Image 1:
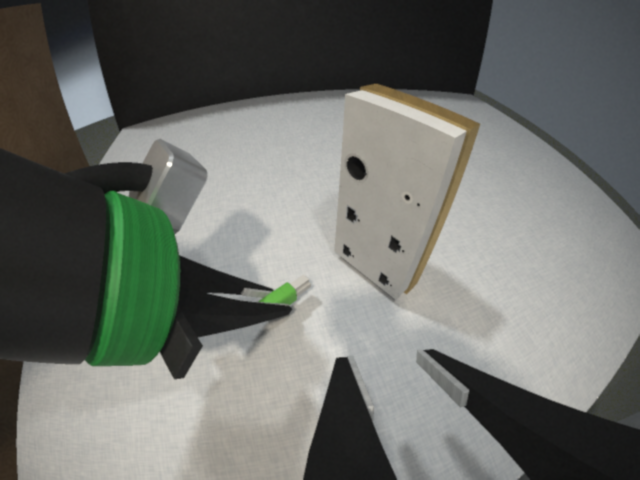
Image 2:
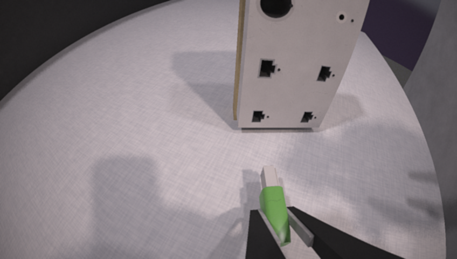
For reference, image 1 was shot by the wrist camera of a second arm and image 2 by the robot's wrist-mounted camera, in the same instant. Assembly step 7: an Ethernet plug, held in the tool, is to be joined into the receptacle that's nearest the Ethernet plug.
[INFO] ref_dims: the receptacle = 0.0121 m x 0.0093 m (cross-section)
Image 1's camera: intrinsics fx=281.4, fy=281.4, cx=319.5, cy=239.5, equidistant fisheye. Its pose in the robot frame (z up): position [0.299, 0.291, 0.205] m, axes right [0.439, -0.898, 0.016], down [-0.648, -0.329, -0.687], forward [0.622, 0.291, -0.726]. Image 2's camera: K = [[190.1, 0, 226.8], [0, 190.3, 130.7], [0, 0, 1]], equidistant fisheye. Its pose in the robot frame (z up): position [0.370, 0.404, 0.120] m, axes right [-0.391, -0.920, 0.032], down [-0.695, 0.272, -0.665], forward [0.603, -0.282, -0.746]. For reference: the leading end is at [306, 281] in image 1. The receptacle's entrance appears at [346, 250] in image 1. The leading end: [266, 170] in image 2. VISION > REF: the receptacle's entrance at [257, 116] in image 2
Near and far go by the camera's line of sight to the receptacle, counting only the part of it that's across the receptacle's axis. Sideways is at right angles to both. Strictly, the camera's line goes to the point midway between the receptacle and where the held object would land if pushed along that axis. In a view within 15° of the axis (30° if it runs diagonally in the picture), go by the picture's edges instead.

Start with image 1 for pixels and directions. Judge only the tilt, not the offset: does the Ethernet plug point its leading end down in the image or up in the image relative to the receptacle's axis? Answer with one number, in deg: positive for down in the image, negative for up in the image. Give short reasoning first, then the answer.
Leading end at [306, 281]
30 mm back along its center line: [277, 301]
If it were straight, that would be at [277, 302]
The difference has a component of 0.7 px up in the image
At about 1.3 px/mm, that's 0.7 / 1.3 = 0.5 mm
Its tail end leans asin(0.5 / 30) = 1° that way, so its leading end points down in the image
Final answer: +1

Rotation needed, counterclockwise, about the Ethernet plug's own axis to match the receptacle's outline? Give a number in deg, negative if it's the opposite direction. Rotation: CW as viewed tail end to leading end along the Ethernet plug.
-1
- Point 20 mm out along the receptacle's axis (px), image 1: [329, 262]
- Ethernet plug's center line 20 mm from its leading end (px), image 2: [271, 199]
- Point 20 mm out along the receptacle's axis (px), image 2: [261, 136]
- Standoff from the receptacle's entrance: 46.3 mm
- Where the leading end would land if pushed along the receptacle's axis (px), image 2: [257, 118]
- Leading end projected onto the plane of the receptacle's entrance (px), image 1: [346, 251]
